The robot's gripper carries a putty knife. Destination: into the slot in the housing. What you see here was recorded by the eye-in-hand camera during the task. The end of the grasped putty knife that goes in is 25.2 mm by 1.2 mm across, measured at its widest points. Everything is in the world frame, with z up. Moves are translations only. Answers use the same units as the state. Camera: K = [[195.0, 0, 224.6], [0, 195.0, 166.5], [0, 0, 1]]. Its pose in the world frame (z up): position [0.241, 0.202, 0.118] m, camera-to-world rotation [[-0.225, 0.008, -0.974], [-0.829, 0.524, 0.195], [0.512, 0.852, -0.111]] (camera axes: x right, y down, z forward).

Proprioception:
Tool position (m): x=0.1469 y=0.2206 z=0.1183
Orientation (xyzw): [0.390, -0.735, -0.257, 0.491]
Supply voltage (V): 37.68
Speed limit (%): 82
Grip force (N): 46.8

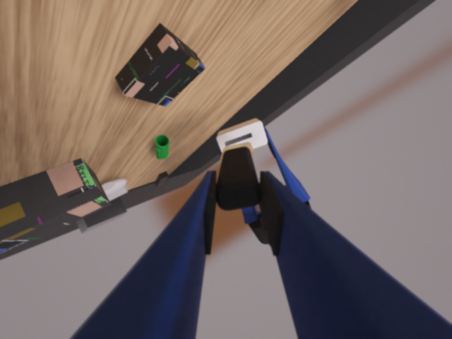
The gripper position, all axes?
x=0.1469 y=0.2206 z=0.1183
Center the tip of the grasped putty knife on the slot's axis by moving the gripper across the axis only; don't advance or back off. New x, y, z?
x=0.1470 y=0.2184 z=0.1181
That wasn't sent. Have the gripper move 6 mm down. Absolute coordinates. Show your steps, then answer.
Now at x=0.1469 y=0.2206 z=0.1183
Move by x=0.0000 y=0.0000 z=-0.0060
x: 0.1469 + 0.0000 = 0.1469
y: 0.2206 + 0.0000 = 0.2206
z: 0.1183 - 0.0060 = 0.1123
Final answer: x=0.1469 y=0.2206 z=0.1123
